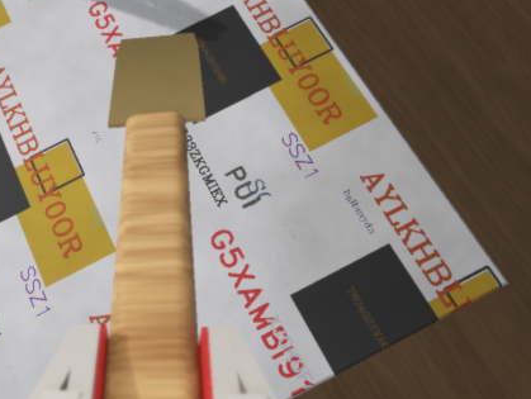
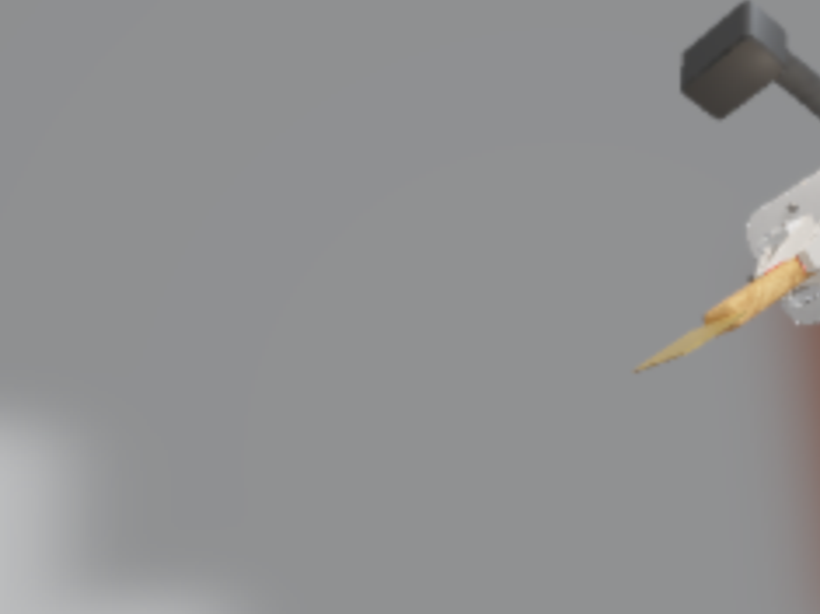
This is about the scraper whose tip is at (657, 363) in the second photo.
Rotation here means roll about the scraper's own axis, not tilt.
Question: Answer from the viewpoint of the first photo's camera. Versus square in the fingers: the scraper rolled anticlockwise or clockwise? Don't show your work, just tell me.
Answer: anticlockwise
